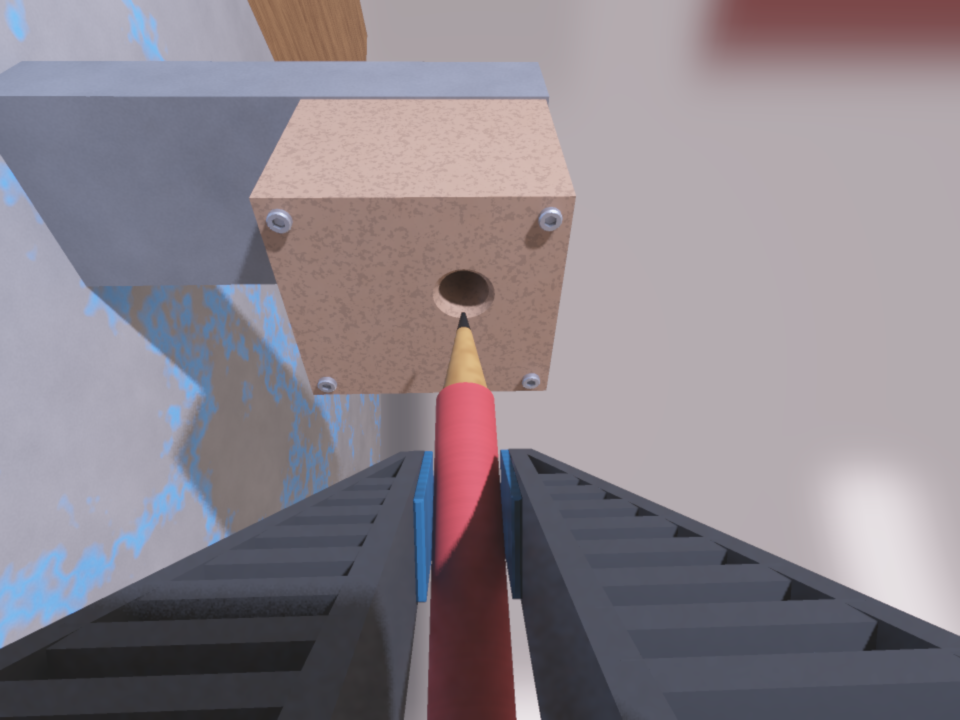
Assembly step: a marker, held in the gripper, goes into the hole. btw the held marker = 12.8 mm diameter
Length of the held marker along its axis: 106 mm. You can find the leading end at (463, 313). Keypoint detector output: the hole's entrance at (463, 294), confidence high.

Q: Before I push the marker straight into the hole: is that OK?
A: Yes. It's lined up and straight, so guide it straight in.
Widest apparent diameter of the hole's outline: 51 px
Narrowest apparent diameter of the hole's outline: 40 px
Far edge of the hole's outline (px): (464, 313)
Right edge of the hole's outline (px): (489, 294)
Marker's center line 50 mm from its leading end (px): (466, 484)
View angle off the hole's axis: 39°
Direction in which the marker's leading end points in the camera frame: [-0.04, -0.72, 0.69]
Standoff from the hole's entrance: 0.008 m
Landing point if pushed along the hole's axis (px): (463, 295)
